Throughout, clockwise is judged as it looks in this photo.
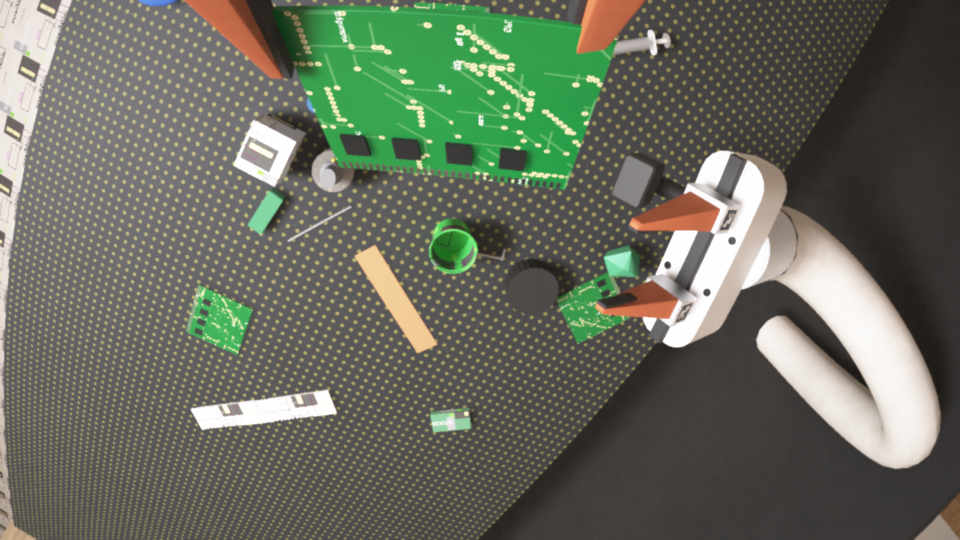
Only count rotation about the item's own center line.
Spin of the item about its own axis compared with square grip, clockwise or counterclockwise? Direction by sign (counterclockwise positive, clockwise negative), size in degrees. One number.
-5

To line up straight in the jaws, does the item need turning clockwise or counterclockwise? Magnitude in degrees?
counterclockwise, 5°
